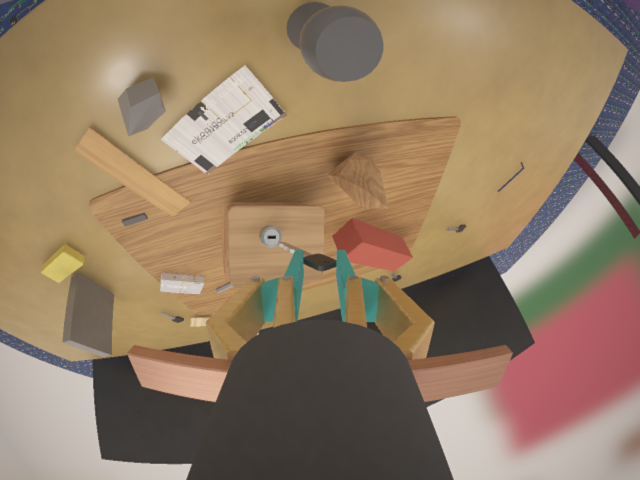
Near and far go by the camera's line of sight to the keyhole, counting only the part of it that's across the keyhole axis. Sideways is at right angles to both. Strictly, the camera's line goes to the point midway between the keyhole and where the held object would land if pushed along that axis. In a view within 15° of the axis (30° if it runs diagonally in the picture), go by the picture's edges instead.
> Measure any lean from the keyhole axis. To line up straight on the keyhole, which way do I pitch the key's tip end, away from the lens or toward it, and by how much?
Away from the lens, 26°

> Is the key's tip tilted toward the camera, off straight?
Yes.

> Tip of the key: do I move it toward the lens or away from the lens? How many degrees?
Away from the lens, 26°
